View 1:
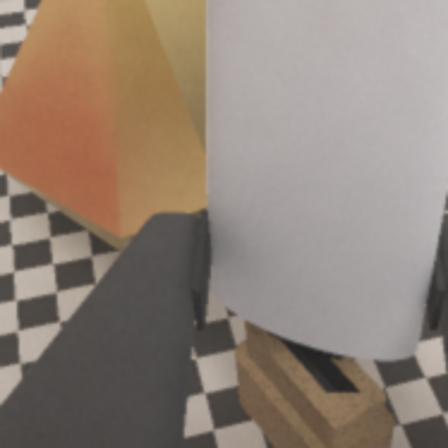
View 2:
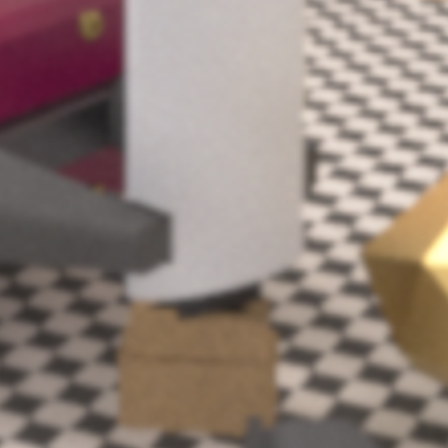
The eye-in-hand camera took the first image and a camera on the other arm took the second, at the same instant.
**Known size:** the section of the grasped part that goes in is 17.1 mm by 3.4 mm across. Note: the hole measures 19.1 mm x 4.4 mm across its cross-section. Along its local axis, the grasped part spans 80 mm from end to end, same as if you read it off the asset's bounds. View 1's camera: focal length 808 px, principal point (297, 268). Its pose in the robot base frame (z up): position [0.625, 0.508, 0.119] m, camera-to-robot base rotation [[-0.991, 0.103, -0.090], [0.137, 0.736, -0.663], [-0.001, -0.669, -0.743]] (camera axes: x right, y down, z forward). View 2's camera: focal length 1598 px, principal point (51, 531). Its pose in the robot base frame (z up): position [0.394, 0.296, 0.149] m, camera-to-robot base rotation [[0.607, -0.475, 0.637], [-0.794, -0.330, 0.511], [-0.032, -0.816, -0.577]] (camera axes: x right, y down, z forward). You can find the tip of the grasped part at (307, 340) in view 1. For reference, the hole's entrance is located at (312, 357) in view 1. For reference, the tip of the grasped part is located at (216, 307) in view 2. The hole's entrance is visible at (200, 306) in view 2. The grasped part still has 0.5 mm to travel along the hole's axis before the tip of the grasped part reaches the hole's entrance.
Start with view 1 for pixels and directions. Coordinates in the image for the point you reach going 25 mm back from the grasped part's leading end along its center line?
(316, 228)
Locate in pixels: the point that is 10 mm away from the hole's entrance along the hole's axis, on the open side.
(313, 317)
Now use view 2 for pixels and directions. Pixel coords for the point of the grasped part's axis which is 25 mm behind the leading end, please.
(217, 177)
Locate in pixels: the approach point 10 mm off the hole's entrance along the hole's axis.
(201, 255)
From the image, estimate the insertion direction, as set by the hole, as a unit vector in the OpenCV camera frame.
[0.03, 0.82, 0.58]
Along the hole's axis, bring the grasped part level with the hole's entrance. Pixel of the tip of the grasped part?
(216, 309)
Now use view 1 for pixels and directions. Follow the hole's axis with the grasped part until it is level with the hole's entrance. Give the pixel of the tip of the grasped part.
(307, 342)
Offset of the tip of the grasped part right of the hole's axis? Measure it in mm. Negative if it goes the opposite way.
-0.9
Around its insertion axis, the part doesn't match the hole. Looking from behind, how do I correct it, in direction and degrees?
Clockwise by 32°
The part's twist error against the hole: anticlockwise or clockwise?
The twist error is anticlockwise.
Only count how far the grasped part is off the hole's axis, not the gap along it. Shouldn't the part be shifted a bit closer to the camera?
Yes
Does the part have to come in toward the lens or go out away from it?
in
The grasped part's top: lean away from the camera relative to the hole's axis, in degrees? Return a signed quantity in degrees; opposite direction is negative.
+1
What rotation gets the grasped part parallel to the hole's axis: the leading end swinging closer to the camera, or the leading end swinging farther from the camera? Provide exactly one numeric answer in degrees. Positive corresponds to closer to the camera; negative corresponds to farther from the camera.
-1
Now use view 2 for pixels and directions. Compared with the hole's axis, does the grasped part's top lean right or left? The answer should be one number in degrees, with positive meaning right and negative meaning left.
-1
